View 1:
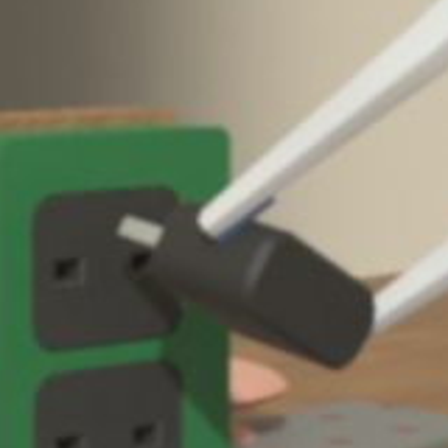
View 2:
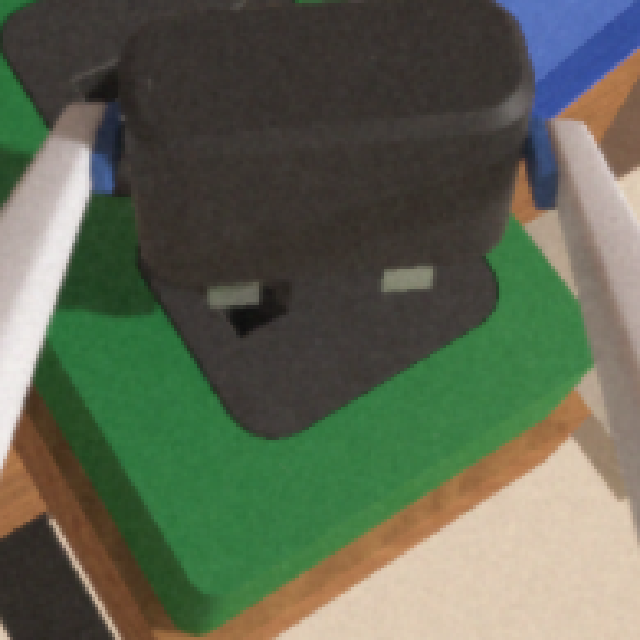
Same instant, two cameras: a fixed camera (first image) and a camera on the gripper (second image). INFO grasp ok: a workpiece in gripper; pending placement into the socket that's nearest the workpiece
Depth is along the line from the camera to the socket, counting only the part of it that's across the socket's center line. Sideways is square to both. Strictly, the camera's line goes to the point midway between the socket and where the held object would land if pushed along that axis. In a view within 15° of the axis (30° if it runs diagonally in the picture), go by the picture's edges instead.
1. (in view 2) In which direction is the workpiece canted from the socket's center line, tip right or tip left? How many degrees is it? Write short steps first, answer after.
Tip at (318, 285)
30 mm back along its center line: (323, 150)
If it were straight, that would be at (366, 176)
The difference has a component of 50.6 px left
At about 8.91 px/mm, that's 50.6 / 8.91 = 5.7 mm
Its back end leans asin(5.7 / 30) = 11° that way, so its tip points right
Answer: 11° right
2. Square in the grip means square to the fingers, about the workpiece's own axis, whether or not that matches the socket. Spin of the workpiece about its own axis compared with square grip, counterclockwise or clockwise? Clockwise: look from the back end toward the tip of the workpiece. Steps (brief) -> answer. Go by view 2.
Across its tip, its midline runs from (208, 296) to (427, 275)
Square in the fingers, that would run from (208, 281) to (429, 290)
So it's rolled about 9° counterclockwise
Answer: counterclockwise
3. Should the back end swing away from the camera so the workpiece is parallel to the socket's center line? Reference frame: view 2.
no
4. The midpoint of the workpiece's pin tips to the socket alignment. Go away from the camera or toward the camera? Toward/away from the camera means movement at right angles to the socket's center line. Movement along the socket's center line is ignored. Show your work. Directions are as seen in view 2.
View 2: tip at (318, 285), socket at (319, 271)
View 1: tip at (158, 248), socket at (108, 267)
Let g be the gap along the axis, d the offset away from view 2's camera, and s the offset to the right in view 2
s ≈ 0.6 mm
In view 2 it looks -1.8 mm out along the axis: 0.45 g + 0.89 d = -1.8
In view 1 it looks 10.3 mm out along the axis: 0.64 g - 0.55 d - 0.54 s = 10.3
Solving: g = 10.4 mm, d = -7.3 mm
Answer: away
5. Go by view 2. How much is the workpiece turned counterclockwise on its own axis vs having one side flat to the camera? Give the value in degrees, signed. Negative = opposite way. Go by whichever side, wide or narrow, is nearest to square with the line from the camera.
+9
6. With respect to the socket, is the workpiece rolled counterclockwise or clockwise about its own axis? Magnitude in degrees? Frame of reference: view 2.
28° clockwise
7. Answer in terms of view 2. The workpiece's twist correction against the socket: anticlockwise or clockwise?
The twist correction is anticlockwise.
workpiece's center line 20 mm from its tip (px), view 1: (224, 271)
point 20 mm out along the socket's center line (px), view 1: (168, 275)
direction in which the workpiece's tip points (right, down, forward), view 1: [-0.63, -0.26, 0.73]
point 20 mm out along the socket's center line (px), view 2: (348, 204)
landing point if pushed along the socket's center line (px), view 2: (304, 317)
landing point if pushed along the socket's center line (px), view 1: (127, 245)
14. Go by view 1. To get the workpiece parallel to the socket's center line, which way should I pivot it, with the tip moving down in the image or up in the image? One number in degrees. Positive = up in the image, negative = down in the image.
-9
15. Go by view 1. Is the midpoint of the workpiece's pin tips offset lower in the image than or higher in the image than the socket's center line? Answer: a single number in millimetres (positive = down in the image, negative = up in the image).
-5.5
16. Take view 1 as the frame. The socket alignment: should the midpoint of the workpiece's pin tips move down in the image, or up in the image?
down
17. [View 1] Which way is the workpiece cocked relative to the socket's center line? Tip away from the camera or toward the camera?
toward
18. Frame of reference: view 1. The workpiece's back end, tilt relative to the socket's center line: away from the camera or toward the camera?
away
